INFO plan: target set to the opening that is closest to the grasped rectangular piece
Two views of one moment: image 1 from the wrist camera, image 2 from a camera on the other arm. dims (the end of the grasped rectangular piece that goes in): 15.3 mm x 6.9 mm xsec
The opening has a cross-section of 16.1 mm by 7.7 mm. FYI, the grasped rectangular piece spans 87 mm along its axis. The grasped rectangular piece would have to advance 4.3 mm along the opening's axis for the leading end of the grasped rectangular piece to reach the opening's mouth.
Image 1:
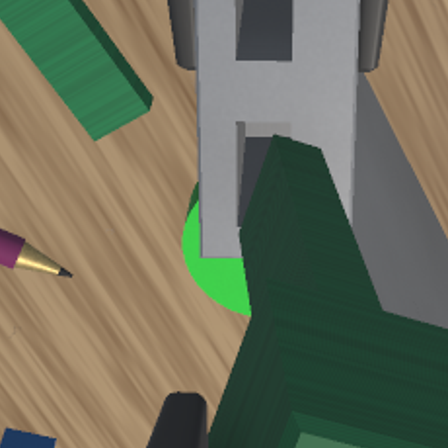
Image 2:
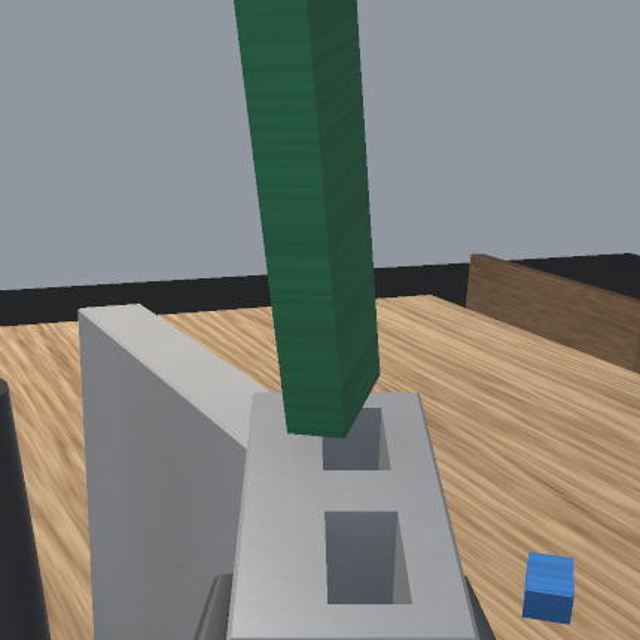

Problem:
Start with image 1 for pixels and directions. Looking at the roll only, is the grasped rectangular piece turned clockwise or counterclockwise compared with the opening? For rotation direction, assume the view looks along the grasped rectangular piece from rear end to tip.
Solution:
Clockwise
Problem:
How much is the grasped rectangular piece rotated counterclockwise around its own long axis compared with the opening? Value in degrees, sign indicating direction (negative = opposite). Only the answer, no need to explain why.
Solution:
-19
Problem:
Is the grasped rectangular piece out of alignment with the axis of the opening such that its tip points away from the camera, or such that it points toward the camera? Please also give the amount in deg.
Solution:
4° away
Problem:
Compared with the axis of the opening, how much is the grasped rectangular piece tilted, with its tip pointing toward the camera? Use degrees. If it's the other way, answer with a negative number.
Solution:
-4
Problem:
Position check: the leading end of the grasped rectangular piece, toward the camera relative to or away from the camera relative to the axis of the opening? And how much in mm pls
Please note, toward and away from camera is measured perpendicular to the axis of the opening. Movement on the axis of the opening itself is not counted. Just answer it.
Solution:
0.4 mm away
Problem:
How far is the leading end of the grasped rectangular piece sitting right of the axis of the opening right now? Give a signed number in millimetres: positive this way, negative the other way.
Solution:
+2.3
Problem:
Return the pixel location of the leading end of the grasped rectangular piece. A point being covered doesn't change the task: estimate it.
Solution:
[279, 191]
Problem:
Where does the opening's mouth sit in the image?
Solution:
[263, 175]
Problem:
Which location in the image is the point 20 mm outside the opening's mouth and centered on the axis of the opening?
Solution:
[260, 235]
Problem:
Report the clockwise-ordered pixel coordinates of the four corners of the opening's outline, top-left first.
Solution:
[236, 121], [291, 122], [290, 227], [237, 227]
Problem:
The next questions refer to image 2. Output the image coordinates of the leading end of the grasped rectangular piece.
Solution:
[335, 402]
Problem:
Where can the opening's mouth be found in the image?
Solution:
[353, 437]
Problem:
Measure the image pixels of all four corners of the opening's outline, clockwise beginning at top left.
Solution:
[320, 408], [381, 408], [391, 470], [323, 470]
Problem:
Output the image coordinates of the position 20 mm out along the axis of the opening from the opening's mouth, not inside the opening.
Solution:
[358, 277]
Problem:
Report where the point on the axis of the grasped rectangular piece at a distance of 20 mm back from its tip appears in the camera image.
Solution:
[321, 242]
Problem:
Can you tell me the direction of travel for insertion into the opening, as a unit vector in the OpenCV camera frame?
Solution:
[0.00, 0.88, 0.48]
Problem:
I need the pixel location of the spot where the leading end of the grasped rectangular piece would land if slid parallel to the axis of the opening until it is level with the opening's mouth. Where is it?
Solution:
[335, 435]
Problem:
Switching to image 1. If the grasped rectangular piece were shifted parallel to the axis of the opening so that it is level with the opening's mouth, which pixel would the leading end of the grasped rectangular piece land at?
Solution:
[279, 179]
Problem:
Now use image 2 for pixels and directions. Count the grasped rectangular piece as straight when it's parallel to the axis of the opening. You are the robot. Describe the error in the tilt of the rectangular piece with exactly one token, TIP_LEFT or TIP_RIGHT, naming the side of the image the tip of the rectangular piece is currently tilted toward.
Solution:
TIP_RIGHT
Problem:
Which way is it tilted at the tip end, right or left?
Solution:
right
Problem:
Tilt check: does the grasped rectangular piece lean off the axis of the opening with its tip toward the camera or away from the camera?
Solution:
Away
